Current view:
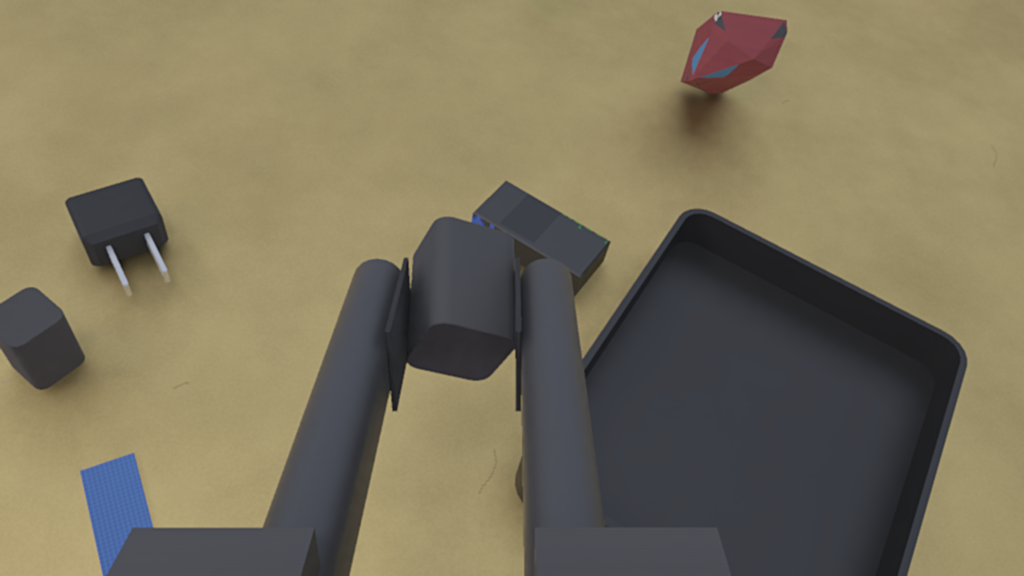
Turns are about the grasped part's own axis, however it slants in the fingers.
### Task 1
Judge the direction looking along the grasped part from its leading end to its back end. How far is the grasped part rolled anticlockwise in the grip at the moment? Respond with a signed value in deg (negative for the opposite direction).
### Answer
26

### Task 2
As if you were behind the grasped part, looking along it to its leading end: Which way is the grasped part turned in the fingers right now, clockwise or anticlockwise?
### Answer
clockwise

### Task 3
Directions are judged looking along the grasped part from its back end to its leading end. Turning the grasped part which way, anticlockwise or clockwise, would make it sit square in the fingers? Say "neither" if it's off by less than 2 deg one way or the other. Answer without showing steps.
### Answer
anticlockwise

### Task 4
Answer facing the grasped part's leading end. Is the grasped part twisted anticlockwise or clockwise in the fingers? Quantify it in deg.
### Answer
anticlockwise, 26 deg
